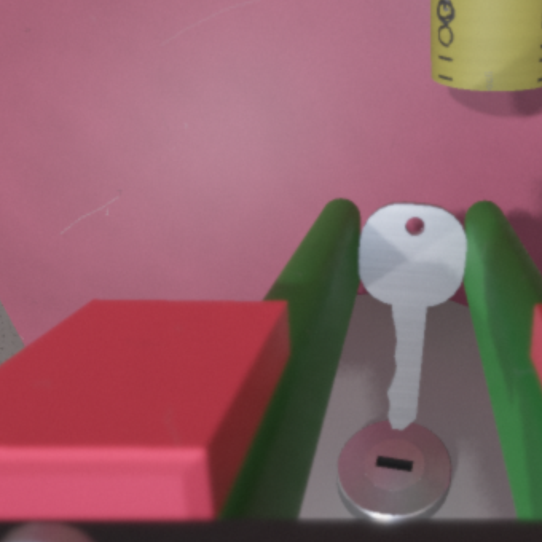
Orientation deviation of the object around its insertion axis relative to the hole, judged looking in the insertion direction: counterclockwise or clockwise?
counterclockwise
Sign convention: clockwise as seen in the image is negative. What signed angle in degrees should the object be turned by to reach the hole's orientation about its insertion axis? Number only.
-9
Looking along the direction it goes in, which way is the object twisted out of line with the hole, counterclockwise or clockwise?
It's twisted 9° counterclockwise out of line.
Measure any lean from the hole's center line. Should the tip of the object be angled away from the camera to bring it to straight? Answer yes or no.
yes
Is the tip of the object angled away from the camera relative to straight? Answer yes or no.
no
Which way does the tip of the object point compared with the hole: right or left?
Left
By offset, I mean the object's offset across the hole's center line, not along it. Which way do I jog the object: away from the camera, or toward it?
toward
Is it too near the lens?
No
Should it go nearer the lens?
Yes
